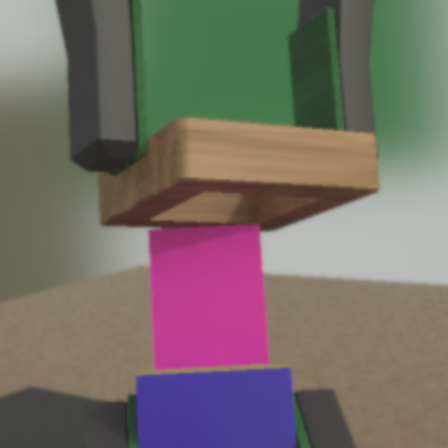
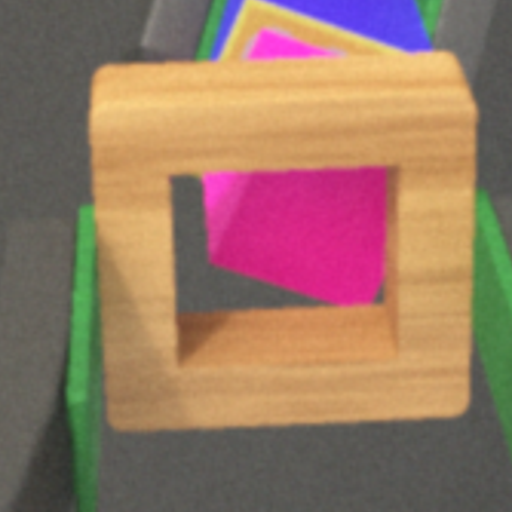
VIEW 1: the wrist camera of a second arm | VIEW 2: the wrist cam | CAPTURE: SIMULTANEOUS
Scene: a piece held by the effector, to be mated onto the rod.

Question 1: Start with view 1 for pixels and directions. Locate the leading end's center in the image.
[233, 209]
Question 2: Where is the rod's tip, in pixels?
[201, 236]
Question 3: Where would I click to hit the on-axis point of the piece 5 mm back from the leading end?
[231, 177]
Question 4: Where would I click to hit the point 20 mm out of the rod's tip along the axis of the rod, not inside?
[194, 109]
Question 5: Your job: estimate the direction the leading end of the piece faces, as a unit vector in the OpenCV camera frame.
[0.05, 0.98, -0.20]
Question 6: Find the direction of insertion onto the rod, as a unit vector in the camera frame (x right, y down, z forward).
[0.05, 0.98, -0.20]
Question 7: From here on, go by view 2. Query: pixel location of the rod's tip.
[321, 219]
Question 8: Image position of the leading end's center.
[278, 217]
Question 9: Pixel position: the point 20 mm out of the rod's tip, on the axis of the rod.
[345, 348]
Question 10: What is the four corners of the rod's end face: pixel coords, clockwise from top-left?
[275, 120], [435, 176], [365, 314], [210, 262]
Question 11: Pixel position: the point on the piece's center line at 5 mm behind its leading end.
[283, 247]
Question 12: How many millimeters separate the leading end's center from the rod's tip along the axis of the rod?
3.8 mm
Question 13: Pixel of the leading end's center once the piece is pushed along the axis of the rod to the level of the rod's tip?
[275, 195]
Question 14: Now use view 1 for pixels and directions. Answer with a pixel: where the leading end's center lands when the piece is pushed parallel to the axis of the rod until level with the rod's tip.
[235, 234]
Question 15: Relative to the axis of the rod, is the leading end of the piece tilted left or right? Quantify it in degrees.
0°
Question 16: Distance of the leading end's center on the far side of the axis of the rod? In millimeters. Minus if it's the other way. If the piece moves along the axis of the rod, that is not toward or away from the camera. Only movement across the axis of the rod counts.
-0.5
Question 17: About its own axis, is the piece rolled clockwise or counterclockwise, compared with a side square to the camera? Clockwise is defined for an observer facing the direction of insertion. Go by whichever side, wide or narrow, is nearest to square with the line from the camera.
counterclockwise
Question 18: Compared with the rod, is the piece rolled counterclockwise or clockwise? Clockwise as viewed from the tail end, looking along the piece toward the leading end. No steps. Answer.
counterclockwise
